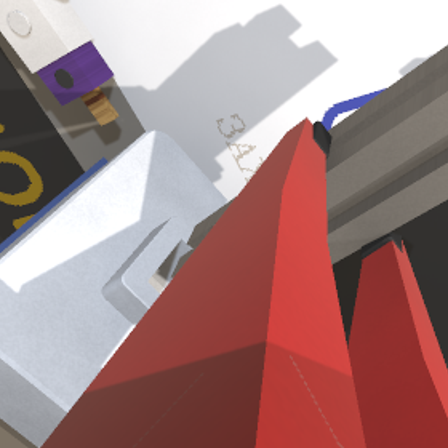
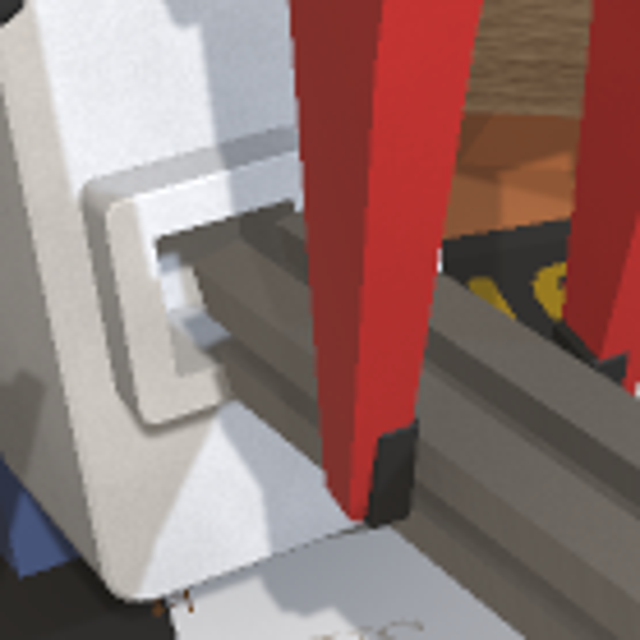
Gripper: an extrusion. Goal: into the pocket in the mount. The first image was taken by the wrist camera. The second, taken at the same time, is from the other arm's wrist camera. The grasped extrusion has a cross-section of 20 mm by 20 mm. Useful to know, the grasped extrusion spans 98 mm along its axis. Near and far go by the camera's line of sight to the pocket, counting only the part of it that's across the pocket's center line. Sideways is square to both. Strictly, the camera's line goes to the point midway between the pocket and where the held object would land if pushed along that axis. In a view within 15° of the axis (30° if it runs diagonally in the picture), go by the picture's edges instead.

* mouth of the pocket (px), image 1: (191, 285)
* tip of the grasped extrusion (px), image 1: (212, 273)
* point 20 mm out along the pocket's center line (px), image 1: (238, 257)
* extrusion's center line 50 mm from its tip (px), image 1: (350, 185)
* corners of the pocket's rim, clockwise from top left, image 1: (181, 238), (229, 288), (201, 333), (147, 281)
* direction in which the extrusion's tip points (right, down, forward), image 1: [-0.76, 0.40, 0.52]
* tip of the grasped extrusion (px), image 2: (277, 298)
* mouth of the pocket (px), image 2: (234, 289)
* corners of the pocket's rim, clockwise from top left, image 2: (153, 238), (293, 197), (308, 336), (176, 379)
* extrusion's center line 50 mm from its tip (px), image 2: (488, 453)
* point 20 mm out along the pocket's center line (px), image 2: (300, 345)
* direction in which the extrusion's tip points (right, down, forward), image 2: [-0.53, -0.52, 0.67]
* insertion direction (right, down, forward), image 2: [-0.50, -0.54, 0.68]
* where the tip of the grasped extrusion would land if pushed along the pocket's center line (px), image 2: (237, 266)
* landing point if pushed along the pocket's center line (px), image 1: (183, 289)
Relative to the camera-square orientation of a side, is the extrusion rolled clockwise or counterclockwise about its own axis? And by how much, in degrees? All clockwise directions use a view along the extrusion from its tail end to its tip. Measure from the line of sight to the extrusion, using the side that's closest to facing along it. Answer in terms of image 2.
clockwise, 33°
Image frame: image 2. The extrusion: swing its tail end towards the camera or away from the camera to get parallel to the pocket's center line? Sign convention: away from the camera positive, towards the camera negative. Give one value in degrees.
-1
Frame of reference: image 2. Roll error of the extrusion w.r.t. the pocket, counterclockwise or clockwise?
counterclockwise
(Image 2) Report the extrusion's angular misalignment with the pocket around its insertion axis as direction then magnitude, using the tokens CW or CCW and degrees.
CCW 9
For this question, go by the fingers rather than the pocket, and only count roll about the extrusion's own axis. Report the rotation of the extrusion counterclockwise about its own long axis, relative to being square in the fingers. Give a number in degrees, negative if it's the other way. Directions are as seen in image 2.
+9
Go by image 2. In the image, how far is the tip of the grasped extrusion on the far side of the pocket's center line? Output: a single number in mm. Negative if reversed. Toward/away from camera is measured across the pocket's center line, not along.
-2
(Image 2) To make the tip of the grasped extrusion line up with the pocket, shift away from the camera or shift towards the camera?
away
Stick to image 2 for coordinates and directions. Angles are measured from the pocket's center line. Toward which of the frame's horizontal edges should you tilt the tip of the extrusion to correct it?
Toward the top edge
